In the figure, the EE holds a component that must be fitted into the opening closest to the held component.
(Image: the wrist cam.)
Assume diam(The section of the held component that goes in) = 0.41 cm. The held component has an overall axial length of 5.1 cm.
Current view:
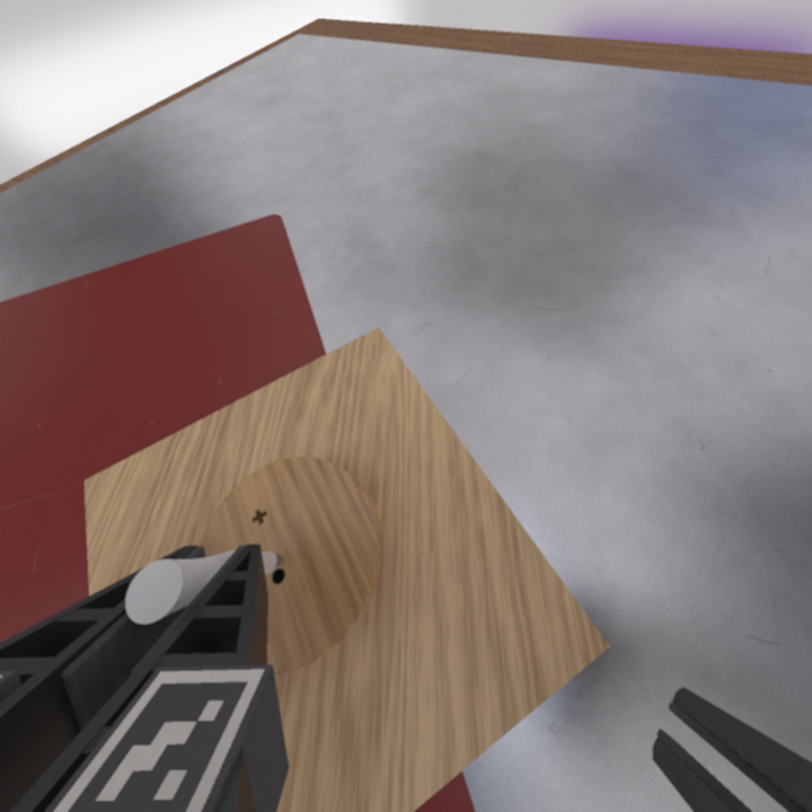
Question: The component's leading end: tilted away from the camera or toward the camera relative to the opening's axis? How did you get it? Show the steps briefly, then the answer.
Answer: If it were straight, the component would be seen about 28° from end-on
It's seen about 24° from end-on
Its tail end leans 28 - 24 = 4° toward the camera, so its leading end points away from the camera
Answer: away
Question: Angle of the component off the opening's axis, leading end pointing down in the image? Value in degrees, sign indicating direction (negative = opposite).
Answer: -1
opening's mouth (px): (278, 576)
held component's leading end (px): (278, 560)
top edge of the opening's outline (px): (278, 568)
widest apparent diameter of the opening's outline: 16 px
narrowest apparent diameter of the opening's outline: 12 px
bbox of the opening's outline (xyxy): [272, 568, 284, 583]
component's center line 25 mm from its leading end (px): (237, 570)
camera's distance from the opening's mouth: 12.3 cm
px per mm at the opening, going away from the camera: 2.8
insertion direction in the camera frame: [0.09, 0.41, 0.91]
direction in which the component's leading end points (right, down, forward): [0.02, 0.41, 0.91]
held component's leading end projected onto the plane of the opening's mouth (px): (280, 559)
